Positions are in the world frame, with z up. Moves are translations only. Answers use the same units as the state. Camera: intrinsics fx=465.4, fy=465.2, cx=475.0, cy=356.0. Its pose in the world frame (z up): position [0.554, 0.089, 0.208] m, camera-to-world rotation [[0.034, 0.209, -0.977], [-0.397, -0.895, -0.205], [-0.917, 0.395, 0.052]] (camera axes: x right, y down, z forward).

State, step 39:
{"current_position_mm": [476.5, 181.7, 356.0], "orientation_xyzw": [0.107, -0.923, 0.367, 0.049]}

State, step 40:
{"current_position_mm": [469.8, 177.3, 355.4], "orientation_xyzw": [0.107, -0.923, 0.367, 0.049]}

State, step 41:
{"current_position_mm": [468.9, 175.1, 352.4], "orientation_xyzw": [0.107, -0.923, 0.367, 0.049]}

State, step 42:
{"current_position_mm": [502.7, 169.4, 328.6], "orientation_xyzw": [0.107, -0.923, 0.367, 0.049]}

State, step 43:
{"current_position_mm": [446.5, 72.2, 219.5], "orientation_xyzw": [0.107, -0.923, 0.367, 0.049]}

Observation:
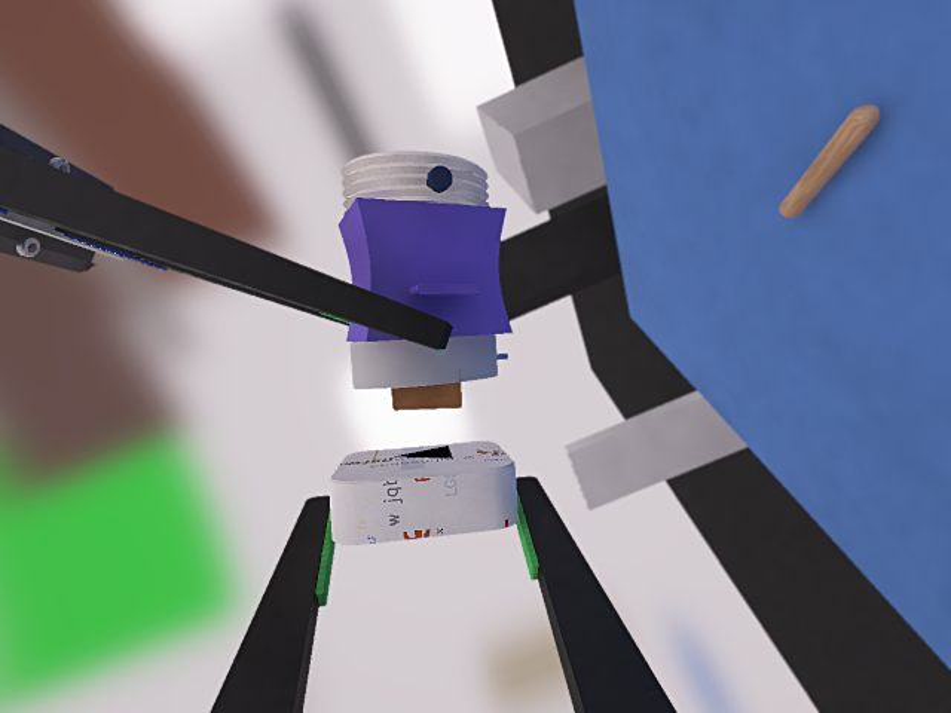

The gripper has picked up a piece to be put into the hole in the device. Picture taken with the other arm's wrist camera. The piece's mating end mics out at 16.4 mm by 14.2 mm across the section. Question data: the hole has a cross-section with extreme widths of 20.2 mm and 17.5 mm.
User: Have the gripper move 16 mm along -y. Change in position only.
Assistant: [0.0, -16.0, 0.0]
